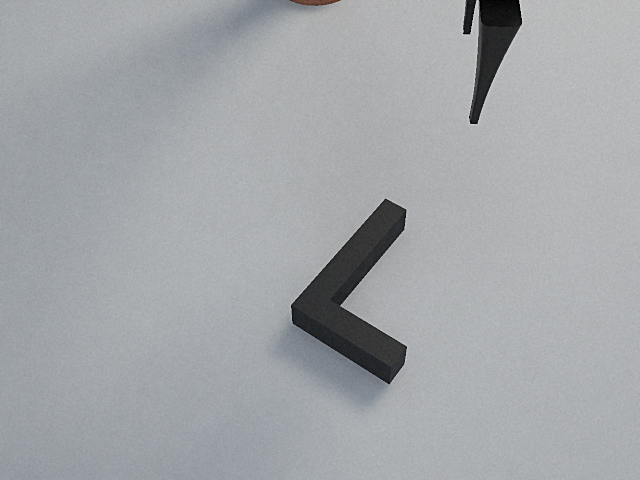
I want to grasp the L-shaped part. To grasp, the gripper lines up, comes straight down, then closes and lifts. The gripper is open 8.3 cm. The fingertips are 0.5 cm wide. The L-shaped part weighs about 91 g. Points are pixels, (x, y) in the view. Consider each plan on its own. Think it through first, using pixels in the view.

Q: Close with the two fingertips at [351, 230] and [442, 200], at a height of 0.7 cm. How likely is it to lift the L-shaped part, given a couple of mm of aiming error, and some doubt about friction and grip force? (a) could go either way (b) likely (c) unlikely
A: Way in: clear.
The fingers overlap it by 1.8 cm from their tips.
They meet a corner or a slope.
That's too steep for friction to hold.
Answer: c

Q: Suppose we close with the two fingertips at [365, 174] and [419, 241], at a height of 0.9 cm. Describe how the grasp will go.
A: Way in: clear.
The fingers overlap it by 1.6 cm from their tips.
They only catch its edge, so the first finger pushes it aside.
Answer: A finger catches its edge, and pushes it aside.
